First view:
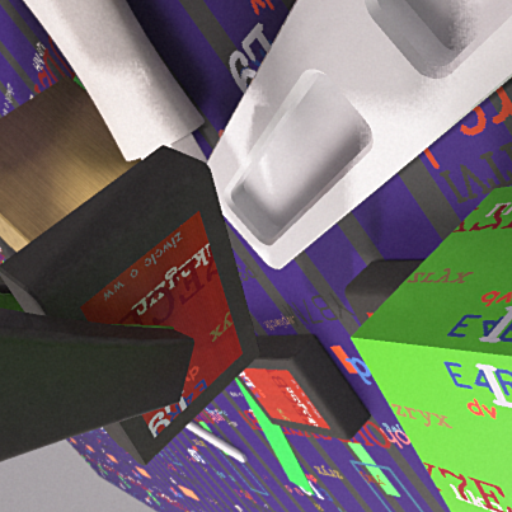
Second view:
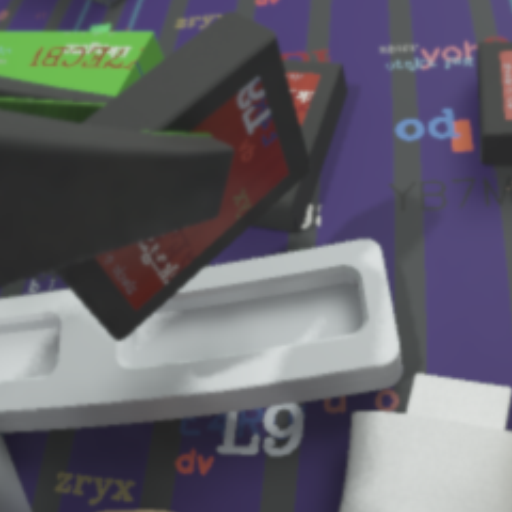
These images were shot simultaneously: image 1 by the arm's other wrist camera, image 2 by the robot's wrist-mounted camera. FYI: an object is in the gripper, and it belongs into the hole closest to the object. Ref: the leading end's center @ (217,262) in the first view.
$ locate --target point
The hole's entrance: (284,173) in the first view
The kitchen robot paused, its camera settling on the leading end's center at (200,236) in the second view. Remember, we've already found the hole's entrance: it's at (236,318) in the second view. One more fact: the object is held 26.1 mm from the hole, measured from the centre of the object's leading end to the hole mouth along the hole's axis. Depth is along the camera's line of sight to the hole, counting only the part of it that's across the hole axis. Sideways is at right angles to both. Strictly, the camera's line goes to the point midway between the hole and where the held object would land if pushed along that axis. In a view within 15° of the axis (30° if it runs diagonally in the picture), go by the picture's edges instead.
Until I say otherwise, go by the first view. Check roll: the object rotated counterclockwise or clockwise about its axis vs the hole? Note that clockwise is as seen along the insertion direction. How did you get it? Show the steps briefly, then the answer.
Across its leading end, its midline runs from (197,251) to (239,274)
Matched to the hole, that would run from (197,240) to (237,285)
So it's rolled about 40° counterclockwise
=> Counterclockwise
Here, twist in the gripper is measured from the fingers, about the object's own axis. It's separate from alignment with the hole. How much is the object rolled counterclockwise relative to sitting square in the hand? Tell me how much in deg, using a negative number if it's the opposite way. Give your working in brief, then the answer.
Across its leading end, its midline runs from (197,251) to (239,274)
Square in the fingers, that would run from (198,254) to (238,271)
So it's rolled about 6° clockwise
=> -6
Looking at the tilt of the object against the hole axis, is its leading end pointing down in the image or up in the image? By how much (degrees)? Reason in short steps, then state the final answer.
Leading end at (217,262)
10 mm back along its center line: (182,293)
If it were straight, that would be at (182,293)
The difference has a component of 0.0 px up in the image
At about 5.12 px/mm, that's 0.0 / 5.12 = 0.0 mm
Its tail end leans asin(0.0 / 10) = 0° that way
=> 0°
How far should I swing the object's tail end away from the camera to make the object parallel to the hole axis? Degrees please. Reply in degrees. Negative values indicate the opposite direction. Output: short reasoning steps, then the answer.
If it were straight, the object would be seen about 66° from end-on
It's seen about 66° from end-on
Its tail end leans 66 - 66 = 0°
=> 0
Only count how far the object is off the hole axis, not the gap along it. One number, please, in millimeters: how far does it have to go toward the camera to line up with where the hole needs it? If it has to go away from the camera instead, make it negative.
-0.9 mm
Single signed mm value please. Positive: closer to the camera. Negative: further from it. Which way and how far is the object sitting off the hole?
0.9
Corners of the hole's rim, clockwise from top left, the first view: (314,68), (374,137), (265,245), (224,198)
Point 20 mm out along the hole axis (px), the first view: (221,227)
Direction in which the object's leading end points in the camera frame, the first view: [0.69, -0.64, 0.34]
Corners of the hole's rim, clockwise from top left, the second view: (123,305), (354,267), (365,329), (120,365)
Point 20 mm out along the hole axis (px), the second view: (212,273)
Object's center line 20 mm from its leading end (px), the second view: (168,174)
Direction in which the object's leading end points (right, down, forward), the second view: [0.21, 0.64, 0.74]
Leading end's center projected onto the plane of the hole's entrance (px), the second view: (234,299)
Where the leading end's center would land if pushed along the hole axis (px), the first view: (301,190)
